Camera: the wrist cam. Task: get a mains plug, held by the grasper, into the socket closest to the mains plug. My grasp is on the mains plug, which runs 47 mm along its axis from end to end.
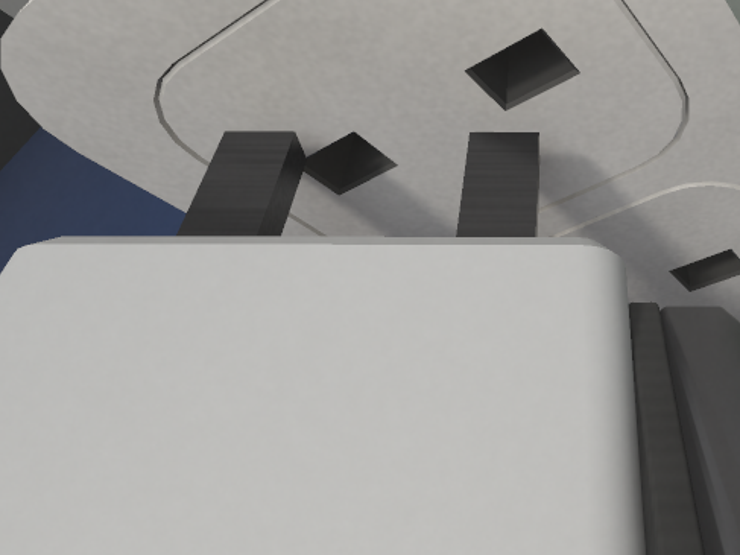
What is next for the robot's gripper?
Tilt the mains plug's back end 3° closer to the camera, pivoting on its tip. Twist it 34° counterclockwise, as seen from its back end. Move the mains plug 3.4 mm right and 1.2 mm closer to the camera. Then push it straight in.
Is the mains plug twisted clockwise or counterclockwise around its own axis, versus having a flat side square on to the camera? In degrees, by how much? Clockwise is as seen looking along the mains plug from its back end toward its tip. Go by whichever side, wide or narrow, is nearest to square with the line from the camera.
counterclockwise, 19°
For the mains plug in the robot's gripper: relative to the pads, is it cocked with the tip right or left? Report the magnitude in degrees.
0°
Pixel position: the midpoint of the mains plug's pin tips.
[387, 142]
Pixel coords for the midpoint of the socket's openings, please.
[428, 121]
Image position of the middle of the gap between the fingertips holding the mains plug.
[338, 379]
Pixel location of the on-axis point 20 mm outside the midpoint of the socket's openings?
[397, 313]
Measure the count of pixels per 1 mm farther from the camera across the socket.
7.3
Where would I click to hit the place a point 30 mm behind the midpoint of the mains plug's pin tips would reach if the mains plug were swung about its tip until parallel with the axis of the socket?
[307, 505]
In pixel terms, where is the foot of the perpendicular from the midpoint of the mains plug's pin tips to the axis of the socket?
[425, 139]
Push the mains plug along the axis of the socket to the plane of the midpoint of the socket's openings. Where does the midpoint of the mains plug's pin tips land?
[391, 123]
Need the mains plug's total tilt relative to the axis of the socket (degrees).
3°
